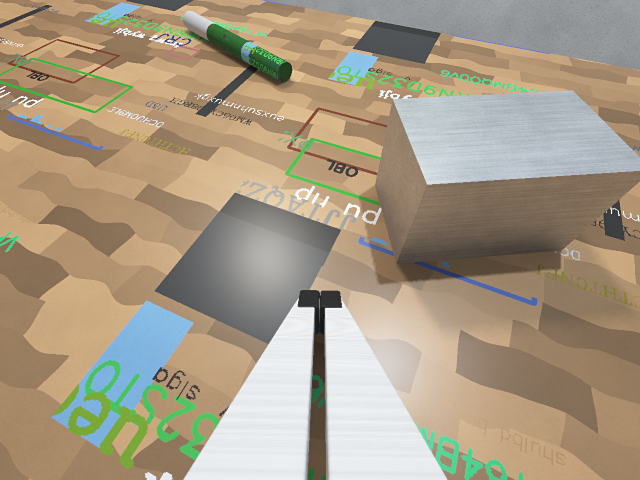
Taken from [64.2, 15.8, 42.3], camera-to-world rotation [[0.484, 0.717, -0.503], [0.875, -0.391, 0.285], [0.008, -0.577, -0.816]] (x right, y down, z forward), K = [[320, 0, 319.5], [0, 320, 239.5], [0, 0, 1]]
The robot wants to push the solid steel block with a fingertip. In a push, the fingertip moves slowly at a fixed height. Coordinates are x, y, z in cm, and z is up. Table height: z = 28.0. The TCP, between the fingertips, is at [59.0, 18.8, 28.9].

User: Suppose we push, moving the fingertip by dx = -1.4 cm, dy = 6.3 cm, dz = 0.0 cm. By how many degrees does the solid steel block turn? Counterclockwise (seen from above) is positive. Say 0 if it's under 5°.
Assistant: 0

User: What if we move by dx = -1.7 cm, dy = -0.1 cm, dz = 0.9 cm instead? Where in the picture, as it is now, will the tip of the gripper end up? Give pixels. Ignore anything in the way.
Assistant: [299, 264]

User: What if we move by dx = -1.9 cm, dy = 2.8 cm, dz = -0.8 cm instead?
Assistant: [348, 255]

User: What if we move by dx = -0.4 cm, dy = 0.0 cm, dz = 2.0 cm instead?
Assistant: [316, 275]

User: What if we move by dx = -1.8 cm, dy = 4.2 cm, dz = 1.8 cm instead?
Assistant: [379, 216]
